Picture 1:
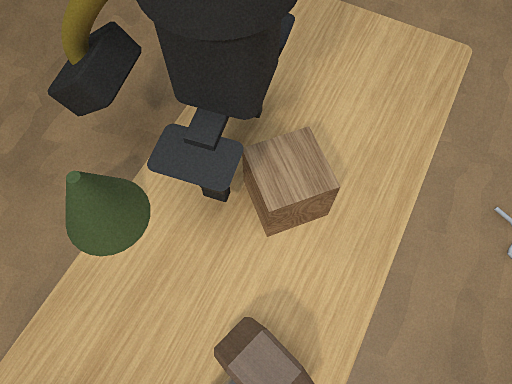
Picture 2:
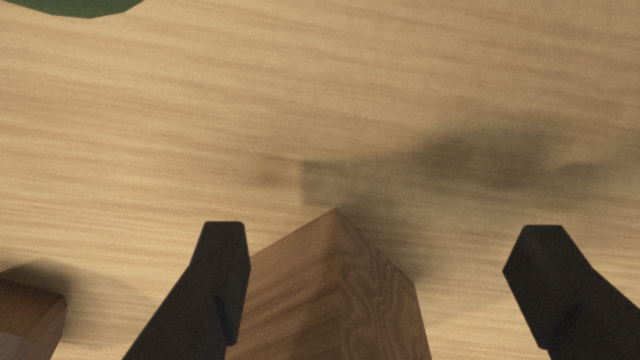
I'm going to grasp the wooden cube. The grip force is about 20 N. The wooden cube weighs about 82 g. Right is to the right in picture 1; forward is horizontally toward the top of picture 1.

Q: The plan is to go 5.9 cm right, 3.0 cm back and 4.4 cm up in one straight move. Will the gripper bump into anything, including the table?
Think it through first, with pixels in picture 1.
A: Path of the gripper's tip: (234, 150) to (322, 155)
Height above the table: 2.7 cm to 7.1 cm
After 3.0 cm, a finger hits the wooden cube at (260, 192).
Answer: Yes
